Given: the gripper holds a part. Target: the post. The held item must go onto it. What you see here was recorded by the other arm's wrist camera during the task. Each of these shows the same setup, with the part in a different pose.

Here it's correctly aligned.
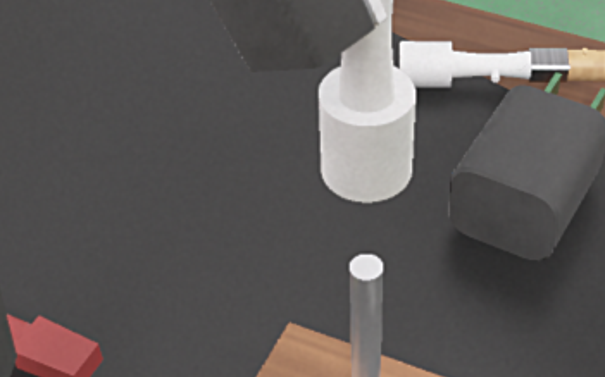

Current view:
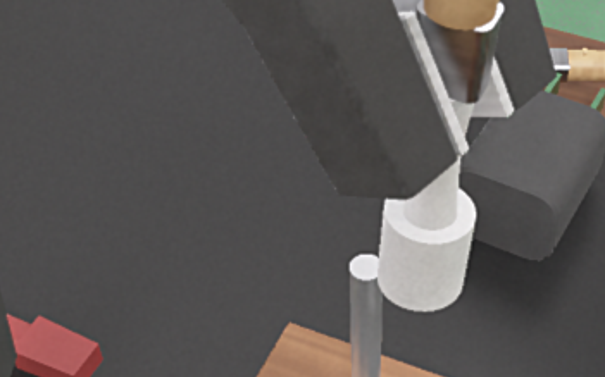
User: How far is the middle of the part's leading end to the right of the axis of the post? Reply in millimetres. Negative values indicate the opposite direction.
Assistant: 7.9
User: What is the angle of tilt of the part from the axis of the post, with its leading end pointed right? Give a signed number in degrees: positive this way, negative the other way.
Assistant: -3
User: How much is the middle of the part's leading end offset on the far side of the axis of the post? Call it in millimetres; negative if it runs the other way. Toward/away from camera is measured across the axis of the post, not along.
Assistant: -6.5
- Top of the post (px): x=366, y=266
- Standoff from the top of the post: 5.2 mm

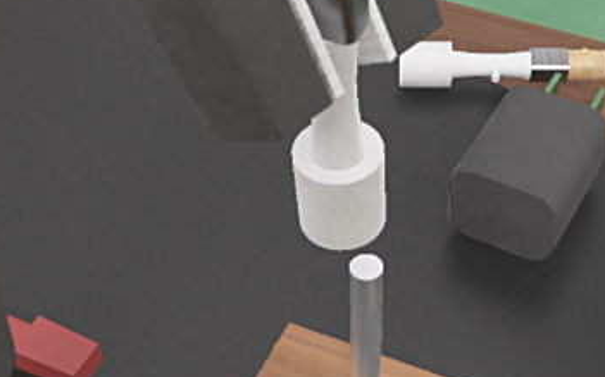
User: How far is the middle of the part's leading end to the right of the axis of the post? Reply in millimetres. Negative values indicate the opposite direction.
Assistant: -3.4
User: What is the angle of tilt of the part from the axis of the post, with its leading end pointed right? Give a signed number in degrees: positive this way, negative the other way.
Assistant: 2
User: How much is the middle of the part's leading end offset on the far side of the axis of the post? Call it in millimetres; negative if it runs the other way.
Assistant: 0.5
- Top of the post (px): x=366, y=266
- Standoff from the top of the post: 10.4 mm

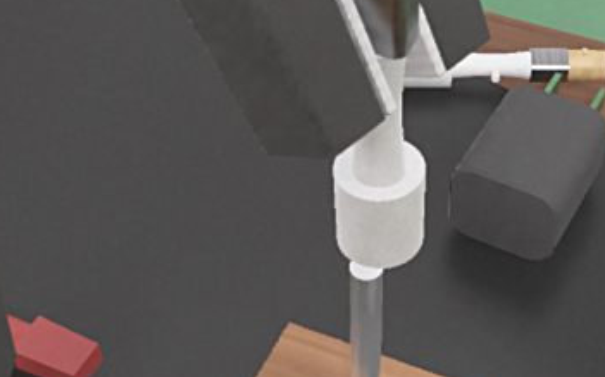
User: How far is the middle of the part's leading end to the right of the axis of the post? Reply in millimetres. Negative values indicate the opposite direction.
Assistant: 2.0
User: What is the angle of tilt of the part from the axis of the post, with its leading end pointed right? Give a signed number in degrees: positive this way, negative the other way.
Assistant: 1
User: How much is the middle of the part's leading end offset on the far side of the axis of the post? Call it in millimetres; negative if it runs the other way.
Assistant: -1.8
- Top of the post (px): x=366, y=266
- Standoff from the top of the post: 8.9 mm

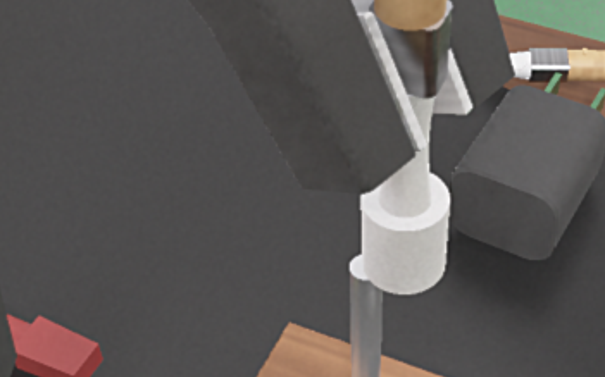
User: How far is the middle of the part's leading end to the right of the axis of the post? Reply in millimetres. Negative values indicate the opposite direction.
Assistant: 5.6
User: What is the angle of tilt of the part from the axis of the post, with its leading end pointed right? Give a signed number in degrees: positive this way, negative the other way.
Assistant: 1
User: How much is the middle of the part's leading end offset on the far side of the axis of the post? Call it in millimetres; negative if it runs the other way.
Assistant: -1.0
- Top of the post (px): x=366, y=266
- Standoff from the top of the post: 2.2 mm
